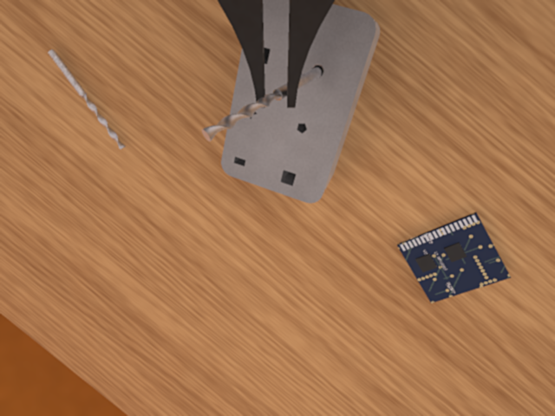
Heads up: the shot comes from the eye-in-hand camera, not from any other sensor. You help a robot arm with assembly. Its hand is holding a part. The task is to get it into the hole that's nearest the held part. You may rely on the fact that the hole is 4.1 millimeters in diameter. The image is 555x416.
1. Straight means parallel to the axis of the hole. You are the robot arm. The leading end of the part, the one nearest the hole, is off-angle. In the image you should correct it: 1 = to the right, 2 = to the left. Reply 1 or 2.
2
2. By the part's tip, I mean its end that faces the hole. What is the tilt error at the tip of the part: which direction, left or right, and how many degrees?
Right, 16°
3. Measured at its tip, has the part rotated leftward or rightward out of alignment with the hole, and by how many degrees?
Rightward, 16°
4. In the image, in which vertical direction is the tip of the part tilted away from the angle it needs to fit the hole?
Up
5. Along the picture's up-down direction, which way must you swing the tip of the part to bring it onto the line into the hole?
Downward
